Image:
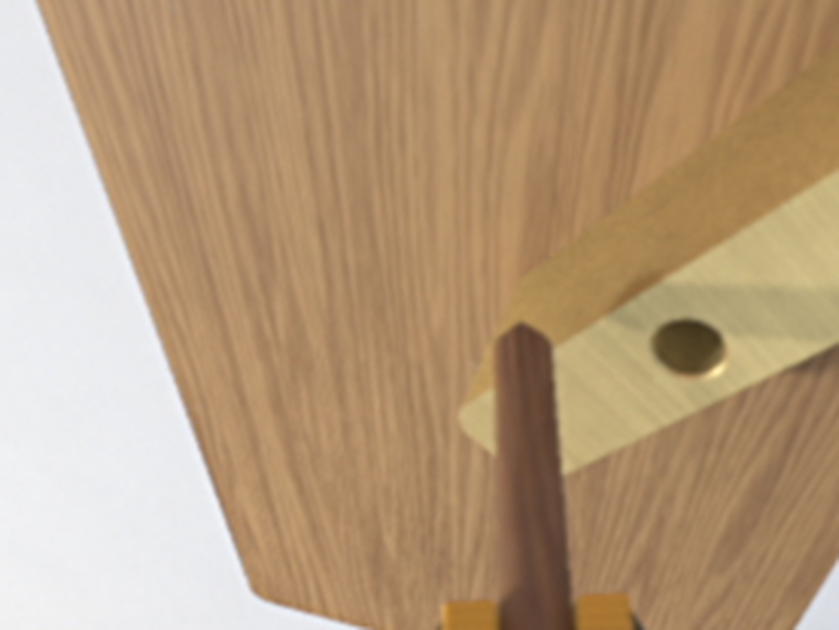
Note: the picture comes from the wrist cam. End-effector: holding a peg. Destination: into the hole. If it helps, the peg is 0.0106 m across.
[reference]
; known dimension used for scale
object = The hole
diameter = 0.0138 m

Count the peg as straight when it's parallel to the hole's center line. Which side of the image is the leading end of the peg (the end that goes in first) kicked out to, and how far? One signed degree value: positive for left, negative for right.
17°
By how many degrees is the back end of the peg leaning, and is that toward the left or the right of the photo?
17°, toward the right.
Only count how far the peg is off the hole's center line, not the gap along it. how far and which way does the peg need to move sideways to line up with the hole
30.3 mm right
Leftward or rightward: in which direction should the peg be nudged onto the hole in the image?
Rightward
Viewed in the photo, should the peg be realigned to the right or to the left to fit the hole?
Right
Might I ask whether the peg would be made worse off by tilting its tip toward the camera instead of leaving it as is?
No
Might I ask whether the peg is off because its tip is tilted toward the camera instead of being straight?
No
